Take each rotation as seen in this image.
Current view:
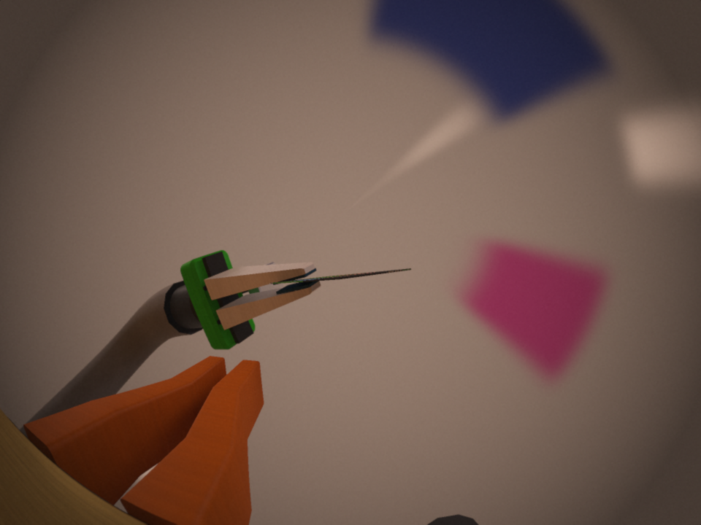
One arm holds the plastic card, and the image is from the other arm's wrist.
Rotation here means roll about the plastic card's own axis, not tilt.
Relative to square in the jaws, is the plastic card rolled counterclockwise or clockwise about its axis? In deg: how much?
clockwise, 16°
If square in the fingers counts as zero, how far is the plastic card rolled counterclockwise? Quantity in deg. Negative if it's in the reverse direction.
-16
